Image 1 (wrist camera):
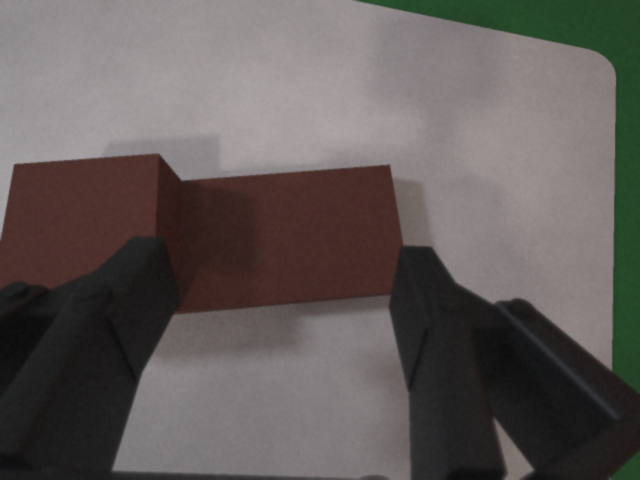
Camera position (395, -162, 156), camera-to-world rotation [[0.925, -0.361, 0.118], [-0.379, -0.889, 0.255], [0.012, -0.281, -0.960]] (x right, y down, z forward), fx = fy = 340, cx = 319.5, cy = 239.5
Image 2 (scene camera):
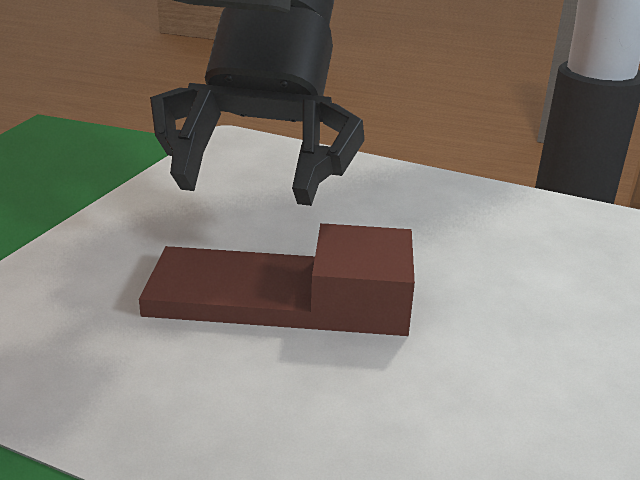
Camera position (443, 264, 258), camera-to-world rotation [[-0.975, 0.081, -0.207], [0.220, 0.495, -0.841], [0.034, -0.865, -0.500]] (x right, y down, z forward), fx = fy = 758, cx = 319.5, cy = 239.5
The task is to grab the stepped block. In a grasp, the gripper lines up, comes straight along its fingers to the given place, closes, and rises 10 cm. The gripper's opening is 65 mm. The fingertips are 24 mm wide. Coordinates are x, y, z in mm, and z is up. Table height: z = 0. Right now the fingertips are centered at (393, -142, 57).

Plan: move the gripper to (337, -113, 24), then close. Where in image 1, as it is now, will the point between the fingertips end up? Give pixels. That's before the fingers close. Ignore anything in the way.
(130, 276)

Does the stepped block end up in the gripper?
No.
